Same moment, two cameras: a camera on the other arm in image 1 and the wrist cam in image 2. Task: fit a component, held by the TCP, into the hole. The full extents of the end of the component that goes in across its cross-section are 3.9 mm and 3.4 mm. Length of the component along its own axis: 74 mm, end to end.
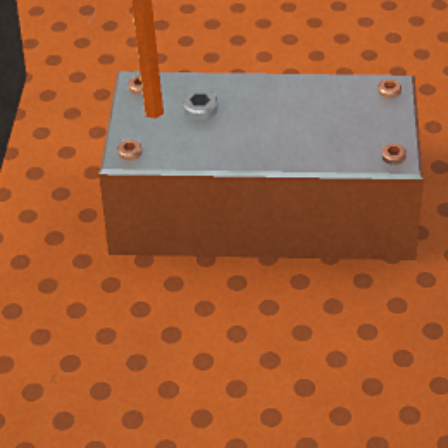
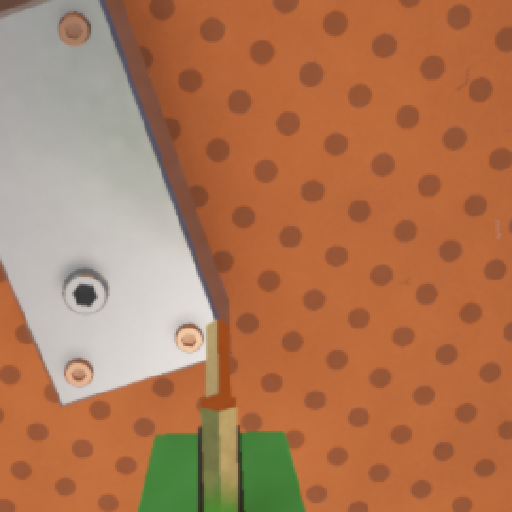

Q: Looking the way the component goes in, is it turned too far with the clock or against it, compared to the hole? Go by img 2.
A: With it
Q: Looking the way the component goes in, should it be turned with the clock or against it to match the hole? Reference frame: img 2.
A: Against it
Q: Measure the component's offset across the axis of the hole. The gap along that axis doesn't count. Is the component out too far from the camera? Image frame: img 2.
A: No
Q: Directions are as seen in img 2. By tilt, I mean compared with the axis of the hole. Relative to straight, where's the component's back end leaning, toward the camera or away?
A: It's leaning away from the camera.
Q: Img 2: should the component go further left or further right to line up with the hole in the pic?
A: further left
